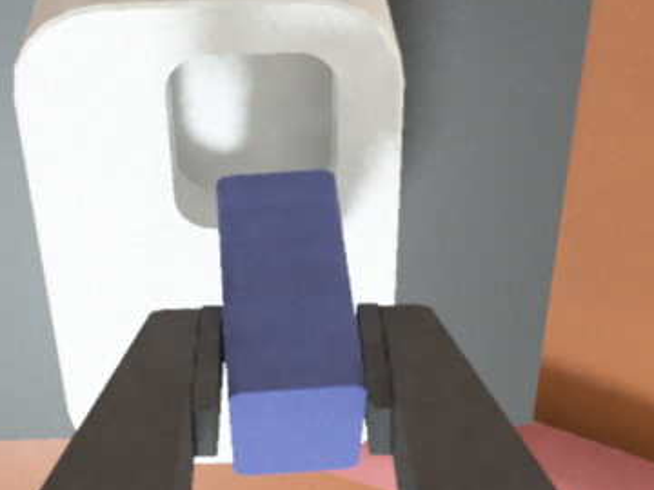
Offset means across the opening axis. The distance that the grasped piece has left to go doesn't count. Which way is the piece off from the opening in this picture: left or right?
right
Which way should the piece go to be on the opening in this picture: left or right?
left
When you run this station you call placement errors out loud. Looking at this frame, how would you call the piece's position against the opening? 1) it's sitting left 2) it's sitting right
2
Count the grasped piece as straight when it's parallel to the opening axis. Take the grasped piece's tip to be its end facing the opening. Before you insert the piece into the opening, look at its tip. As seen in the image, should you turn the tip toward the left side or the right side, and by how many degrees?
The right side, 2 degrees
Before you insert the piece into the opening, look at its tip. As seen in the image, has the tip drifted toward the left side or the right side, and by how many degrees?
The left side, 2 degrees
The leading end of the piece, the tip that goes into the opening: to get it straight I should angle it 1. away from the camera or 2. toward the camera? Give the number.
1
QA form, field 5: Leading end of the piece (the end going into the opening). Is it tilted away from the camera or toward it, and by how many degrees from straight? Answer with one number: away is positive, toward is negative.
-15°
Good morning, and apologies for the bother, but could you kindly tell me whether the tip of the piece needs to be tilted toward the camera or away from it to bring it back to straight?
Away
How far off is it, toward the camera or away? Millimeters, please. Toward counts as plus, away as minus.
-7.8 mm
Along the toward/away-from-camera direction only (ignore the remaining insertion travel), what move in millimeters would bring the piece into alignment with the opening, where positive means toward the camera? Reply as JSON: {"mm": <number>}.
{"mm": 7.8}
